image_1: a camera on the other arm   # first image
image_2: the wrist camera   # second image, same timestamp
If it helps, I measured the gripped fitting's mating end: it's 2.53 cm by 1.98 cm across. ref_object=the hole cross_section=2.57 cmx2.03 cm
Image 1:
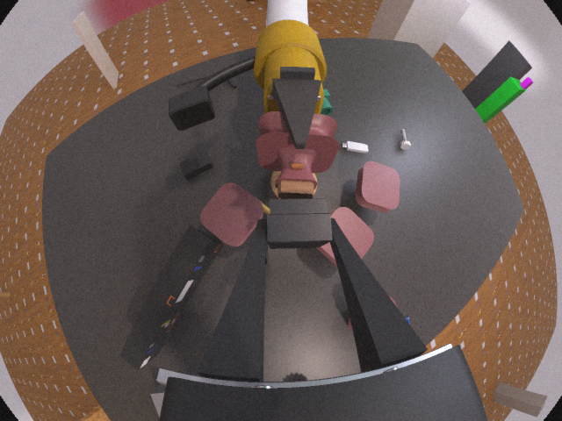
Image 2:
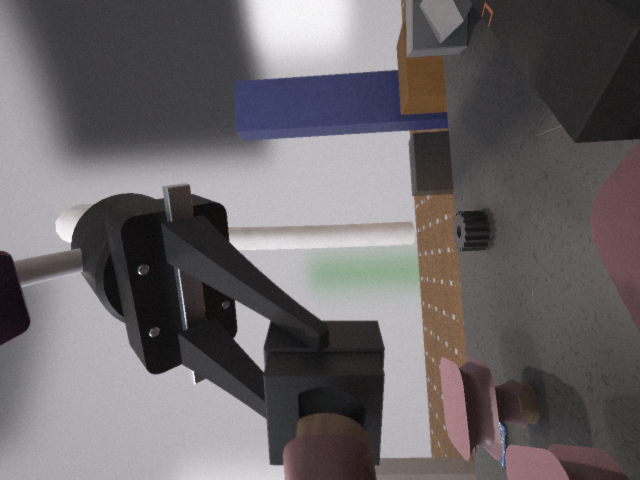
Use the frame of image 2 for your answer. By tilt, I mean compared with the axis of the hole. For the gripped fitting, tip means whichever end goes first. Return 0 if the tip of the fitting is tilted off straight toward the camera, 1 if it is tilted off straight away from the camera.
0
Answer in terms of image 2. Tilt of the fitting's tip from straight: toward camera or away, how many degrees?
Toward, 4°
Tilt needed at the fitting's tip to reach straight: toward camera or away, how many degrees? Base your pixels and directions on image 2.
Away, 4°
